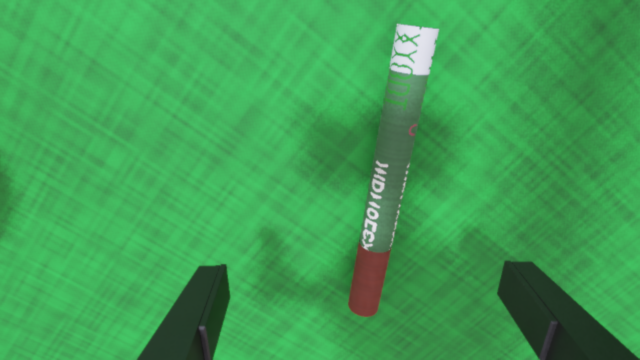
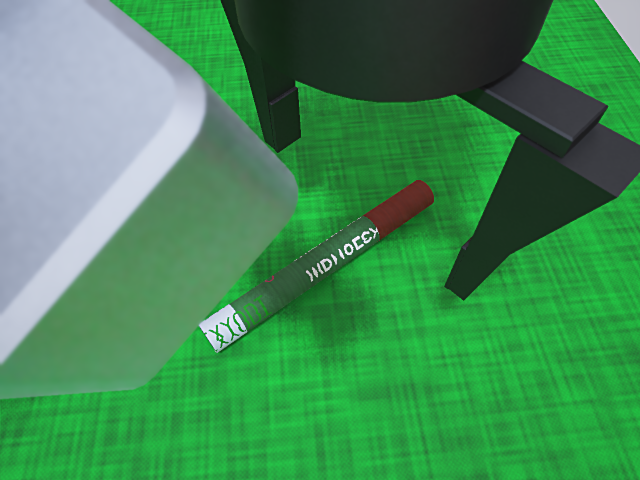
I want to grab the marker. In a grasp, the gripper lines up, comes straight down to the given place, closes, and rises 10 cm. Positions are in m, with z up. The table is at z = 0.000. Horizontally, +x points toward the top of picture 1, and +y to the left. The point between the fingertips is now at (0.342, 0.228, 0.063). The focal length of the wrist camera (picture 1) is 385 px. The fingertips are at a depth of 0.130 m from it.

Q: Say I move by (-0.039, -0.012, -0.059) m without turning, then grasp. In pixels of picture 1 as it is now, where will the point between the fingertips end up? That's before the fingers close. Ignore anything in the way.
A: (370, 265)

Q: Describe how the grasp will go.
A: It's held firmly, and lifts cleanly.

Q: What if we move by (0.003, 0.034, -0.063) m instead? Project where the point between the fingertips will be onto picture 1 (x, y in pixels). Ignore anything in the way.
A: (279, 190)
